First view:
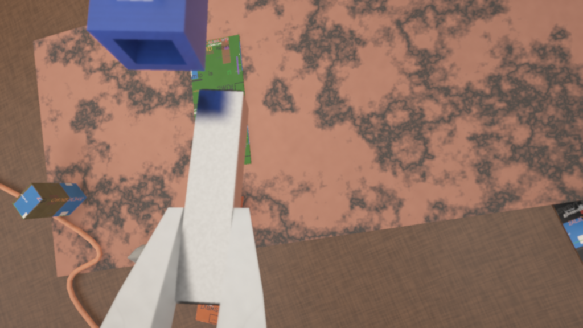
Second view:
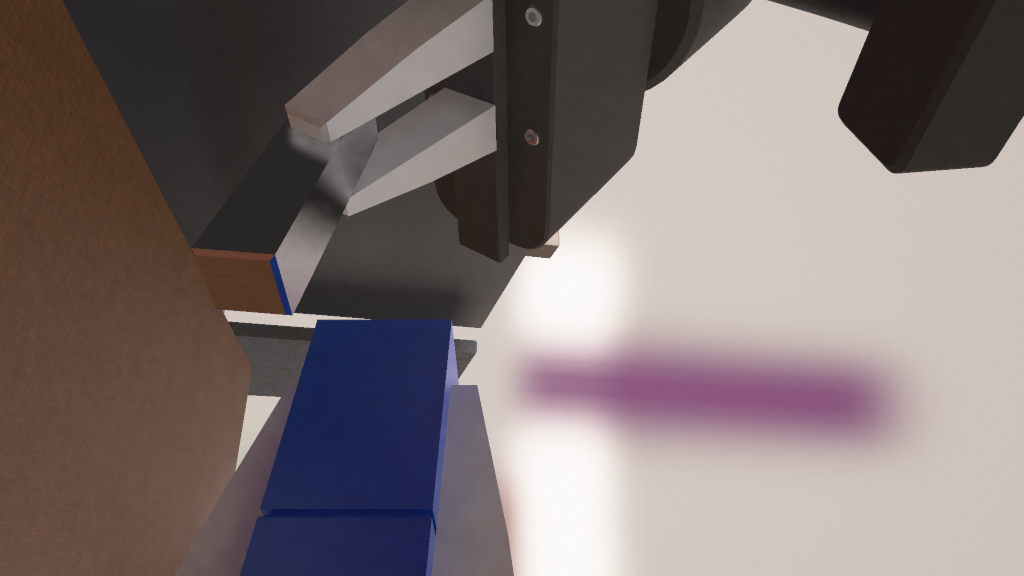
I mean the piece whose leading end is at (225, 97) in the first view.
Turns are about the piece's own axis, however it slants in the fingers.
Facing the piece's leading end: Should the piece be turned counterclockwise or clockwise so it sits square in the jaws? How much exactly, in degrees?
Counterclockwise, 2°
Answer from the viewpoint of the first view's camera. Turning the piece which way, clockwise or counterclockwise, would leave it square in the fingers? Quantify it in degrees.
Clockwise, 2°
